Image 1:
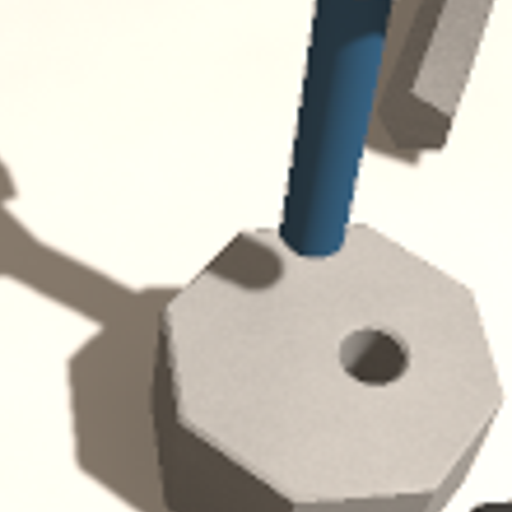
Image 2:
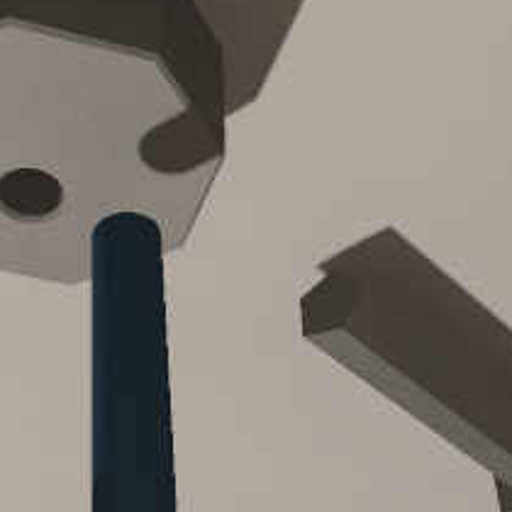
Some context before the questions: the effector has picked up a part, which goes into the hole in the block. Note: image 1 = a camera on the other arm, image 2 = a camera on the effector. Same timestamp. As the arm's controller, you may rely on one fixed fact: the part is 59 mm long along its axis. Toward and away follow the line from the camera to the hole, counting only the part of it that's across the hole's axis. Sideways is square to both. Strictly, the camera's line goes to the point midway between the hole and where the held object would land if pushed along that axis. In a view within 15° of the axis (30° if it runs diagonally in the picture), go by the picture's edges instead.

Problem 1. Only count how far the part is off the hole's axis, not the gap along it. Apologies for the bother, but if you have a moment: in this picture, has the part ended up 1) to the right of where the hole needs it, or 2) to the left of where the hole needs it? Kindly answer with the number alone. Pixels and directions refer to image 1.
2

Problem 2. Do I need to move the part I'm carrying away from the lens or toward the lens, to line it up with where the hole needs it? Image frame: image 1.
I need to move it toward the lens.

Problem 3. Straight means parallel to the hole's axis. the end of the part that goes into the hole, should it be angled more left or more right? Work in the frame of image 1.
left

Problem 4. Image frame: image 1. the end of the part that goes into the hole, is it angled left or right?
right

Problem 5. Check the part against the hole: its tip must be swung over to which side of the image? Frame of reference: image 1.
Left

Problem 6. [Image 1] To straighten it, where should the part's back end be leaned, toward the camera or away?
It should be leaned toward the camera.

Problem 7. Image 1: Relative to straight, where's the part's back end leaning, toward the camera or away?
It's leaning away from the camera.
